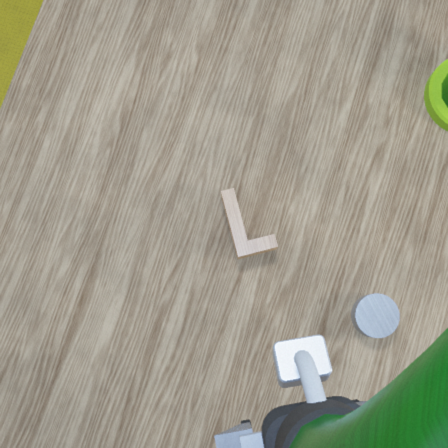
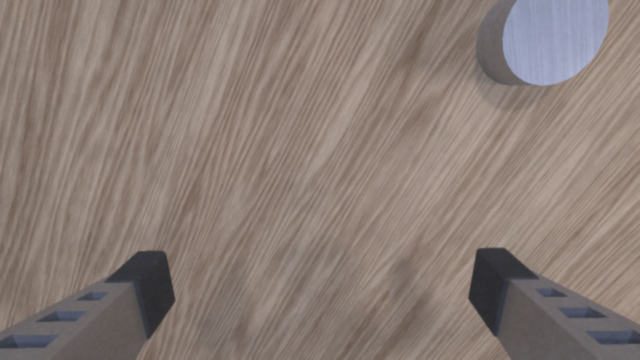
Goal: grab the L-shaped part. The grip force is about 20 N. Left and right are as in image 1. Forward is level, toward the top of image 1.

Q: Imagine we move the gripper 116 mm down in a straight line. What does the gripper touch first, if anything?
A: The table
